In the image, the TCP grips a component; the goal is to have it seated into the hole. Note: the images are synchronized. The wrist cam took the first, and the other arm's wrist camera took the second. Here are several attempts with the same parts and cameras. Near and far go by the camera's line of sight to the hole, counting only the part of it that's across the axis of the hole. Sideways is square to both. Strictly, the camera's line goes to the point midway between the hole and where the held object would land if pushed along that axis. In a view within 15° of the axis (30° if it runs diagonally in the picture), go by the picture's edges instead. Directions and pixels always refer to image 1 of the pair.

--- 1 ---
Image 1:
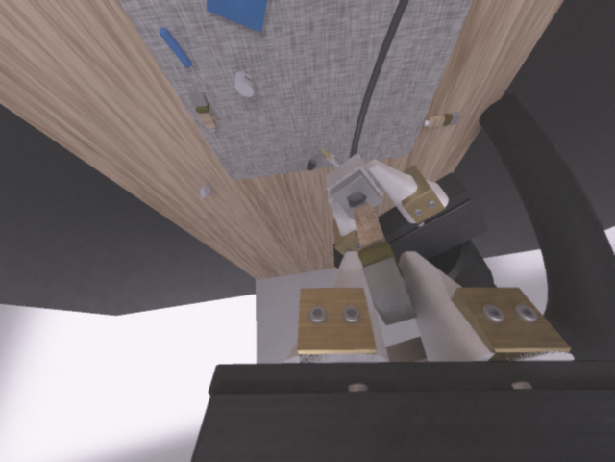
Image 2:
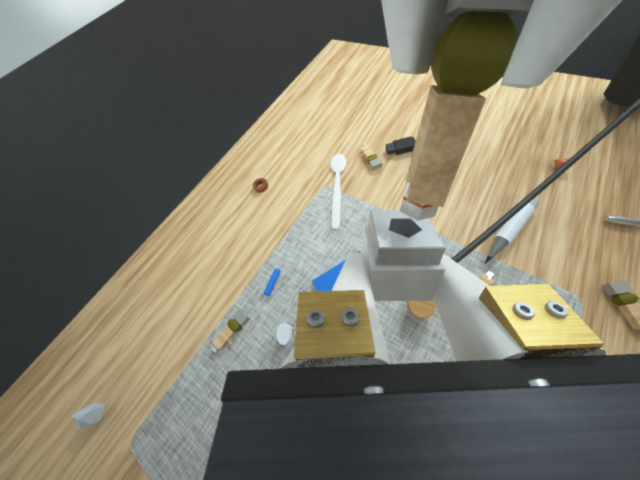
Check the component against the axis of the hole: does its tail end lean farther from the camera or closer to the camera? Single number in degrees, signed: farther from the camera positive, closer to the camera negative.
-1
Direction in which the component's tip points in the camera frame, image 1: [-0.01, -0.60, 0.80]

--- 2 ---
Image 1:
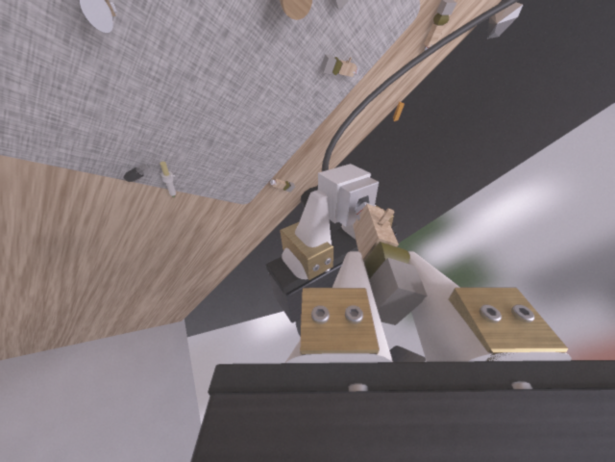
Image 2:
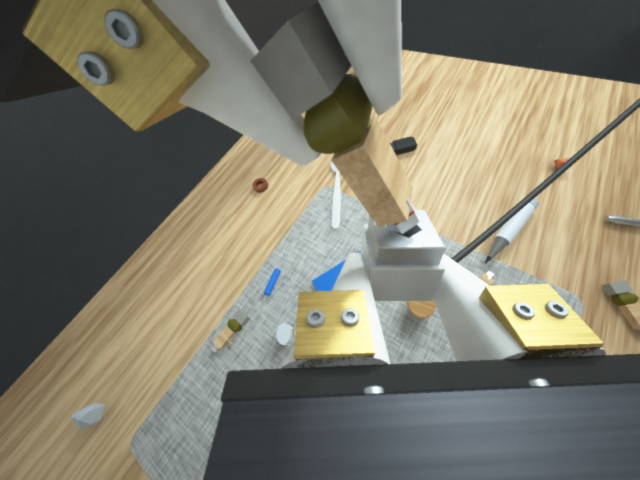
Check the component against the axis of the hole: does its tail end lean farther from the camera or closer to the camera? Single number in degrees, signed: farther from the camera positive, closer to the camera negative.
-27
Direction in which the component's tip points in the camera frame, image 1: [-0.01, -0.60, 0.80]

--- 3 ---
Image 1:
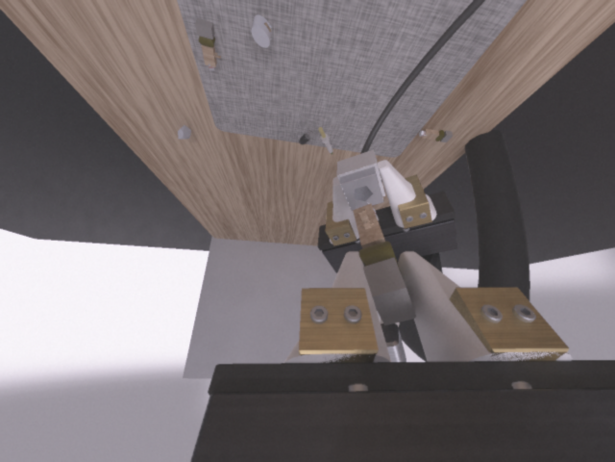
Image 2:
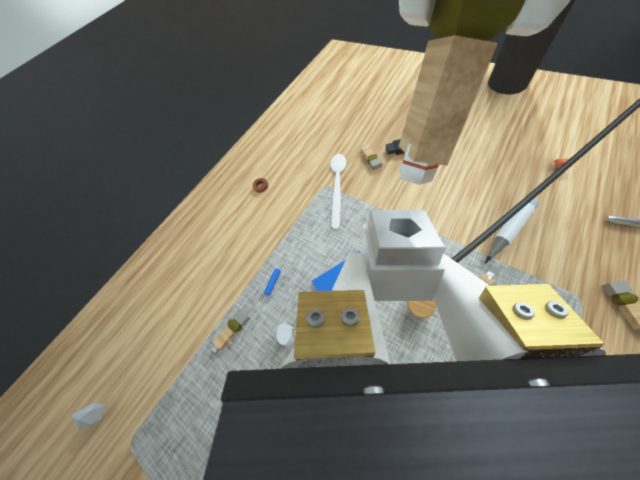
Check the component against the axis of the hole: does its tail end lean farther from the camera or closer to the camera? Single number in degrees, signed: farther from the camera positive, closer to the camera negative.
-5
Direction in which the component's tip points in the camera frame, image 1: [-0.01, -0.60, 0.80]

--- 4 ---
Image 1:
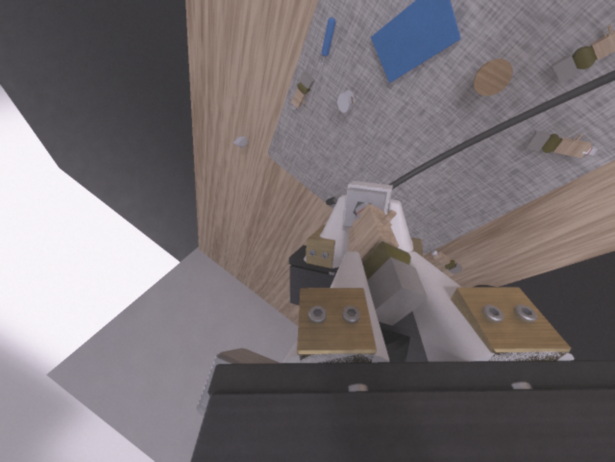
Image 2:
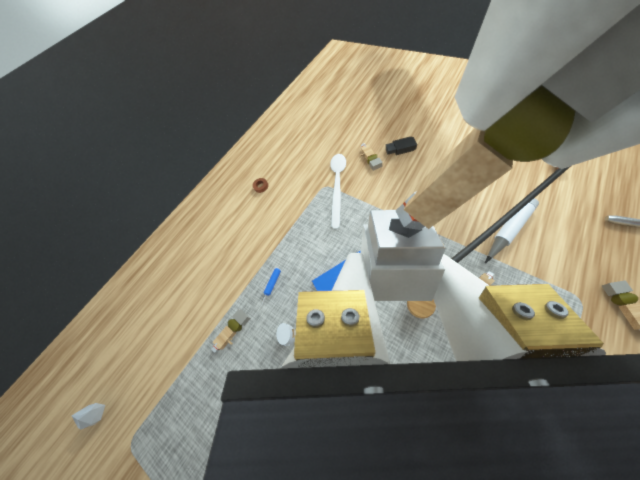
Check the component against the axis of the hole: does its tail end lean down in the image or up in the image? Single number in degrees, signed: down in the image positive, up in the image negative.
20
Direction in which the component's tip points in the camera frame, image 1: [-0.01, -0.60, 0.80]

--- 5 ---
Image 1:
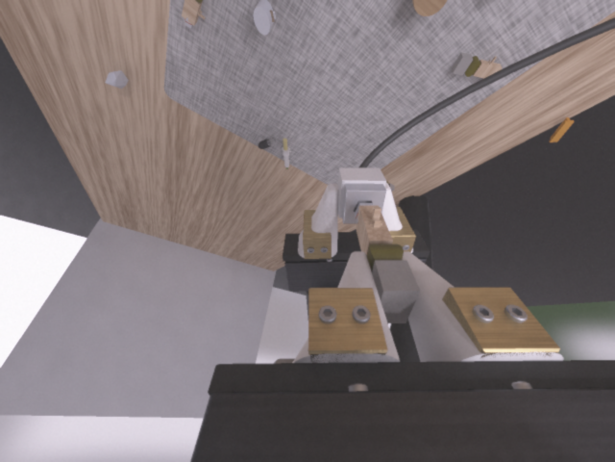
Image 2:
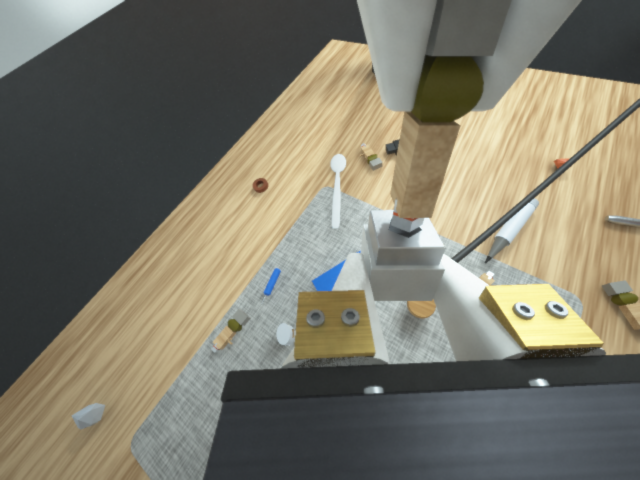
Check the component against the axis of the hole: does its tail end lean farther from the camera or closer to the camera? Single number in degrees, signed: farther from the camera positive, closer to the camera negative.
0
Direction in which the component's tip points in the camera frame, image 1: [-0.01, -0.60, 0.80]
